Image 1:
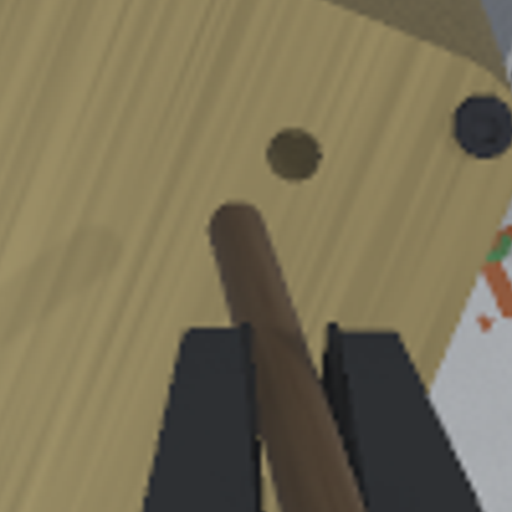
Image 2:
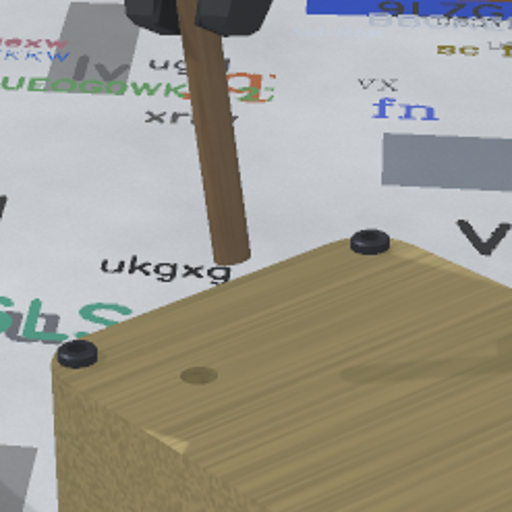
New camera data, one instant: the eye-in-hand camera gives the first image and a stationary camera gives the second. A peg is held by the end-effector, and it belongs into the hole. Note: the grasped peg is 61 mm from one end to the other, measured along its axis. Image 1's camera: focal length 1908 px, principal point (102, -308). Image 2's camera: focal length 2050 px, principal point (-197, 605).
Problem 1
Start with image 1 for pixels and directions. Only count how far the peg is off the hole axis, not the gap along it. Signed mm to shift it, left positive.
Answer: -4.7 mm
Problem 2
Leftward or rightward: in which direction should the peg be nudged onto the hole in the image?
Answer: Rightward
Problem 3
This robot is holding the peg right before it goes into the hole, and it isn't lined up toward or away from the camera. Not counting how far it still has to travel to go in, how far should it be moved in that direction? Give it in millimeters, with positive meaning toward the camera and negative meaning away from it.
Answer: +1.5 mm
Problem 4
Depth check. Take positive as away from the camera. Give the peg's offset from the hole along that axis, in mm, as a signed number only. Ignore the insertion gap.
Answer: +1.5
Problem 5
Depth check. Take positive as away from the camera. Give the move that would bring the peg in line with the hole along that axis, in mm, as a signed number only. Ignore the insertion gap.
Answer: -1.5
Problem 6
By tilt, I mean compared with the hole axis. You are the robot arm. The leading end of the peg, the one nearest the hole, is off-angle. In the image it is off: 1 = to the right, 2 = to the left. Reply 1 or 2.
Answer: 2
